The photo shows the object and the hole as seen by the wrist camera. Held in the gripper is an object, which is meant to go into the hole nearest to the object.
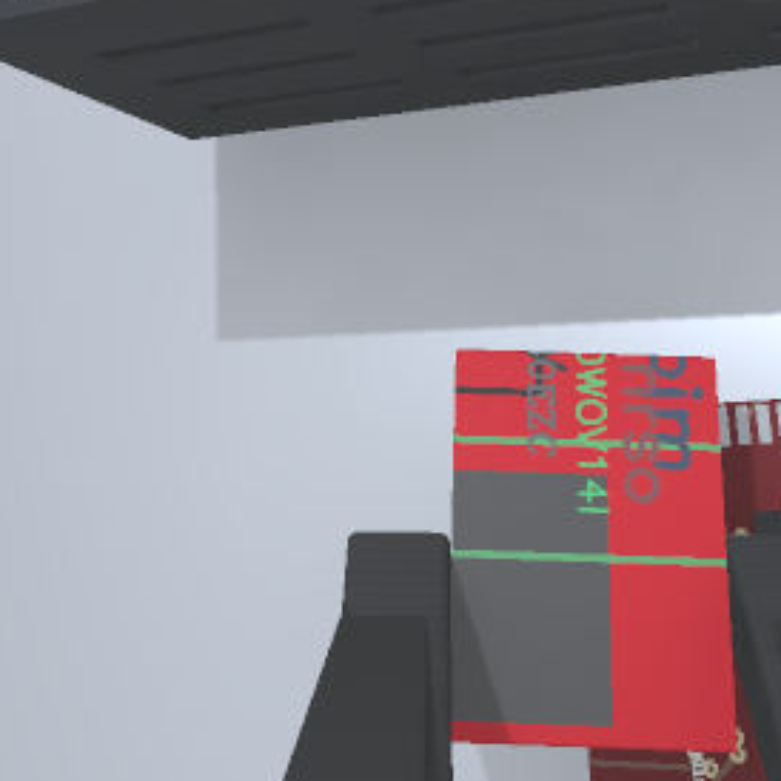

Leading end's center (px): x=584, y=354
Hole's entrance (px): x=573, y=60
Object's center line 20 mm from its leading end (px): x=588, y=588
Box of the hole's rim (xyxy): [456, 39, 696, 79]
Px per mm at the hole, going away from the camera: 3.2
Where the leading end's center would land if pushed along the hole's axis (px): x=573, y=60
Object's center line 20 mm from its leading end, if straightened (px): x=592, y=588

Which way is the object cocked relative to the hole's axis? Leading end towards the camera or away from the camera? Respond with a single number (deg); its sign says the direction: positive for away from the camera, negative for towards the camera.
3

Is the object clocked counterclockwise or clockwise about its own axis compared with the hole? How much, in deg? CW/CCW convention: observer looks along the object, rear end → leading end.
25° clockwise
